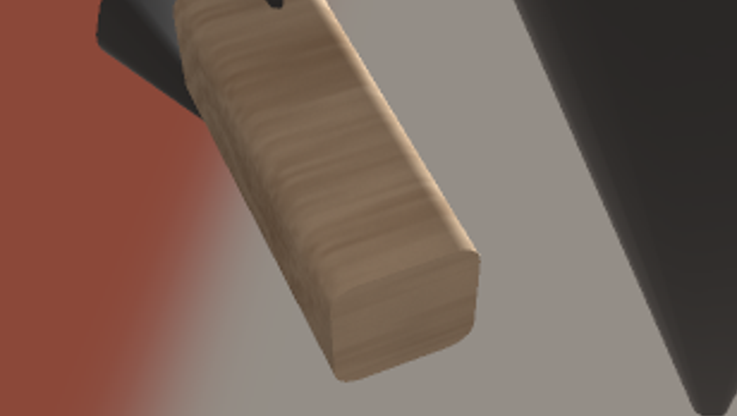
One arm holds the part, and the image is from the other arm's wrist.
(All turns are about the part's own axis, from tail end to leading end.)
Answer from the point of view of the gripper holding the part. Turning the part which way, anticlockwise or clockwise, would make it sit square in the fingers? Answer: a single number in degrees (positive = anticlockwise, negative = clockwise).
18
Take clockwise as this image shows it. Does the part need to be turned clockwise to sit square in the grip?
Yes
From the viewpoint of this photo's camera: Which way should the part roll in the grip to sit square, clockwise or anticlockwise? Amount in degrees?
Clockwise, 18 deg
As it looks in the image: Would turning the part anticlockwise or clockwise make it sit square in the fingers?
Clockwise
